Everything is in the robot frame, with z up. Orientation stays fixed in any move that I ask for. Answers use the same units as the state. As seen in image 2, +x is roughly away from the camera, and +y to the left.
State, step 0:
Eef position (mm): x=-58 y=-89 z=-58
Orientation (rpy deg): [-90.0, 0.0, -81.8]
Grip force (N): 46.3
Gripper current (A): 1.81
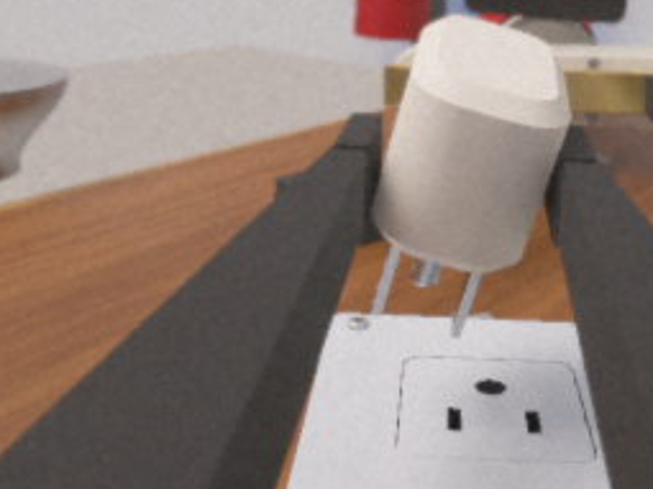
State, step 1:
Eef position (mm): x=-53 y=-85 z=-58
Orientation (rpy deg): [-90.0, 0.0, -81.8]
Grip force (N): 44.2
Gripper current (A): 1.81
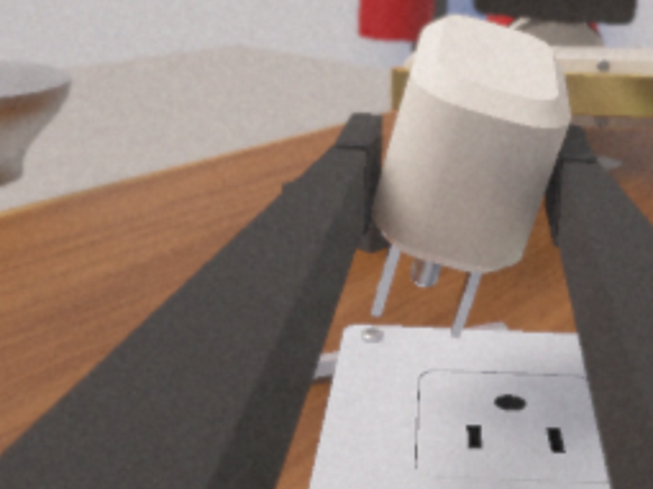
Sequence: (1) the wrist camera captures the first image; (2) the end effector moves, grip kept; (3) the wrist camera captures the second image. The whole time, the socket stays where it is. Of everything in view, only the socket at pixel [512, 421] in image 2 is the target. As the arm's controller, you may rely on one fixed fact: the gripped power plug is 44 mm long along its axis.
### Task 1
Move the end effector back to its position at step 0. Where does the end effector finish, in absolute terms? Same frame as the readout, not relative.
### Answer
x=-58 y=-89 z=-58

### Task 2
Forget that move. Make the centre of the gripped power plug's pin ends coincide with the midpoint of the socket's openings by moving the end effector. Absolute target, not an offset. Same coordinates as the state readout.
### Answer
x=-55 y=-102 z=-76
